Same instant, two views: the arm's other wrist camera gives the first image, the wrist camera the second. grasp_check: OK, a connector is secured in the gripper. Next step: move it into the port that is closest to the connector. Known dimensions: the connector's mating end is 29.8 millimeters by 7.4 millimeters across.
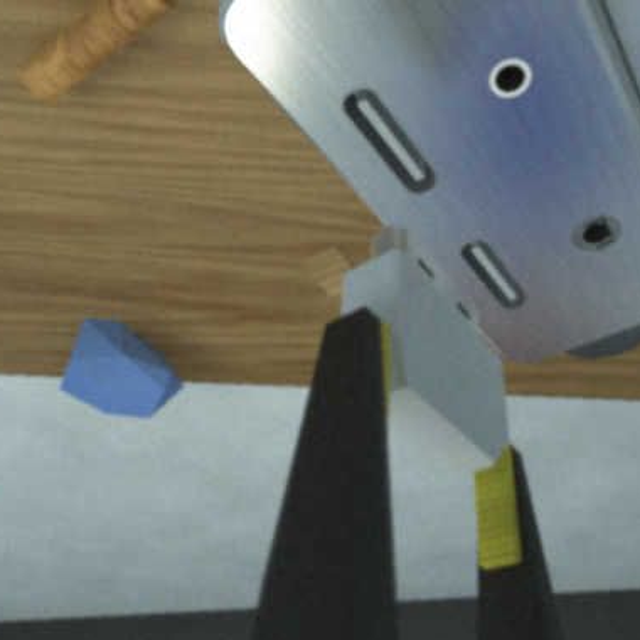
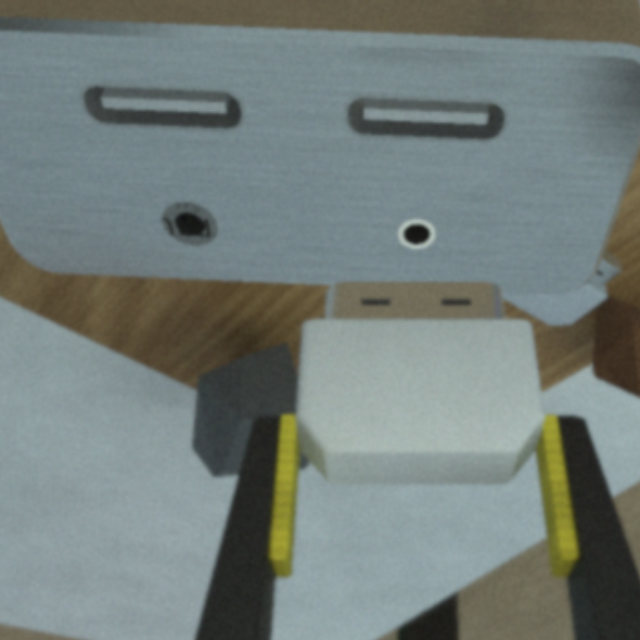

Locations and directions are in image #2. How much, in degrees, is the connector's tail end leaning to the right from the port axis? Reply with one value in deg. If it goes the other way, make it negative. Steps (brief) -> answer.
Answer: Leading end at (414, 296)
30 mm back along its center line: (419, 443)
If it were straight, that would be at (411, 443)
The difference has a component of 8.0 px to the right
At about 6.74 px/mm, that's 8.0 / 6.74 = 1.2 mm
Its tail end leans asin(1.2 / 30) = 2° that way, so its leading end points to the left
=> 2

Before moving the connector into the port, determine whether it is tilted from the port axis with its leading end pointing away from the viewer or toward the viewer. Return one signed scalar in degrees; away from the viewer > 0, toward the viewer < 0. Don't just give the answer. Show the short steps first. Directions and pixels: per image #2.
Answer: If it were straight, the connector would be seen about 45° from end-on
It's seen about 45° from end-on
Its tail end leans 45 - 45 = 0°
=> 0

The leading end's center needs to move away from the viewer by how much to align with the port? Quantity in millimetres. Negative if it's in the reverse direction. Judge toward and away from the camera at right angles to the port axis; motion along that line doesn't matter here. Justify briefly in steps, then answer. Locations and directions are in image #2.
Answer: Image #2: leading end at (414, 296), port at (425, 119)
Image #1: leading end at (427, 279), port at (392, 144)
Let g be the gap along the axis, d the offset away from image #2's camera, and s the offset to the right in image #2
s ≈ -1.5 mm
In image #2 it looks 27.7 mm out along the axis: 0.55 g + 0.84 d + 0.01 s = 27.7
In image #1 it looks 23.5 mm out along the axis: 0.61 g - 0.45 d - 0.65 s = 23.5
Solving: g = 41.3 mm, d = 5.9 mm
=> -5.9

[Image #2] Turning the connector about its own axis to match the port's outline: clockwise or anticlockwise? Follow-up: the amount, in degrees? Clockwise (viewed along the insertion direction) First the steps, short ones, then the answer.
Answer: Across its leading end, its midline runs from (326, 296) to (501, 296)
Matched to the port, that would run from (326, 295) to (501, 298)
So it's rolled about 1° anticlockwise
=> Clockwise, 1°

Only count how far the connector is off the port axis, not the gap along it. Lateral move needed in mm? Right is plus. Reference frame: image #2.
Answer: 1.5 mm
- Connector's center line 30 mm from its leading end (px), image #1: (431, 413)
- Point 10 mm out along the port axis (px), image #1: (393, 175)
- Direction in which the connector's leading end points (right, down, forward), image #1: [0.00, -0.84, 0.55]
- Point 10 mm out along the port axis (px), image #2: (425, 151)
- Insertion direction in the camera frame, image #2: [0.04, -0.84, 0.55]
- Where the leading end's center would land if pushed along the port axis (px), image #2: (417, 146)
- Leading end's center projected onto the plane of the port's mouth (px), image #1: (419, 135)

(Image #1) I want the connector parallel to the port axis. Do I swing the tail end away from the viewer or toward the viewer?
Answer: Away

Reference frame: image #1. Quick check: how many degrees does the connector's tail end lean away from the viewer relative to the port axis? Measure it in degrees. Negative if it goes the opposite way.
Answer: -2
